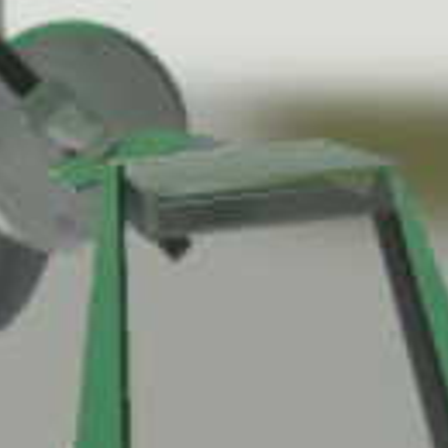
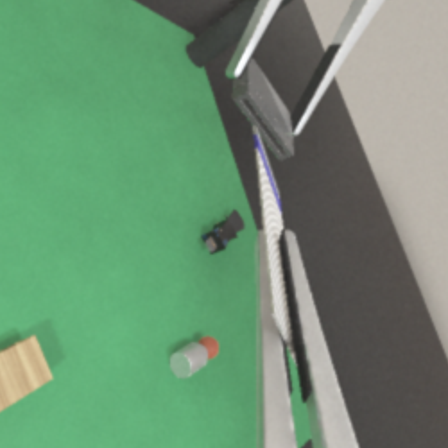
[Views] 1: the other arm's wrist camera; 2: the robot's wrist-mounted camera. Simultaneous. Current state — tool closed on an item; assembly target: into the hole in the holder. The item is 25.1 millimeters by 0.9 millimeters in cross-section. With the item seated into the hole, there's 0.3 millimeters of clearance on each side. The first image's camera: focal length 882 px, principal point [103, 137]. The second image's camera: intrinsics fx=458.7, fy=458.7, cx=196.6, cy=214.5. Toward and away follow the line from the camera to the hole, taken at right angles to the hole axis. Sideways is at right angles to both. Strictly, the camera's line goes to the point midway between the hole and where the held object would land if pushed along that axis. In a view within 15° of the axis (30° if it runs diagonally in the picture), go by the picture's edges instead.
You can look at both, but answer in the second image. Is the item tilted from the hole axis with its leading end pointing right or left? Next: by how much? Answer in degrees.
Left, 3°

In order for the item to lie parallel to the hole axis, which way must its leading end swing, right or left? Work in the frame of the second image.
Right

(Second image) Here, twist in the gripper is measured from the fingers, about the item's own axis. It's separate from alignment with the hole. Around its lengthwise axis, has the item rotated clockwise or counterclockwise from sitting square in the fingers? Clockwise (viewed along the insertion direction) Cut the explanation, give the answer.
Counterclockwise

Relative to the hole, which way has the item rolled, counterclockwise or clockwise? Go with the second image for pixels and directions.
Clockwise

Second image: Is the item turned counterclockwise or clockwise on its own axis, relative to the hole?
Clockwise

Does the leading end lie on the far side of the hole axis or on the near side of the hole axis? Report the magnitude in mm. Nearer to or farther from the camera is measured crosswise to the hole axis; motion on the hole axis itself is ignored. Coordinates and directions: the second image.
Near side, 4.8 mm

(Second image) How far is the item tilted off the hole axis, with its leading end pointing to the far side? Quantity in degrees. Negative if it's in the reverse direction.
+3

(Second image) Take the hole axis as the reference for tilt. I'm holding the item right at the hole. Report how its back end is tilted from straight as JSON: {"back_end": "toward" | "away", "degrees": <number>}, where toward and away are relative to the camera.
{"back_end": "toward", "degrees": 3}
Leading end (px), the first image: [157, 168]
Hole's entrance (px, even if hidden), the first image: [217, 170]
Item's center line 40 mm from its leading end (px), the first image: [113, 153]
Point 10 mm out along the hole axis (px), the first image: [198, 159]
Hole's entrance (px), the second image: [264, 128]
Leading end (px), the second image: [266, 160]
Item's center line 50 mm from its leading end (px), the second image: [284, 312]
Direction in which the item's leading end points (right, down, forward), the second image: [0.03, -0.71, 0.70]
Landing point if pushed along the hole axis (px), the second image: [265, 116]
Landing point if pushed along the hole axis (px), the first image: [189, 191]
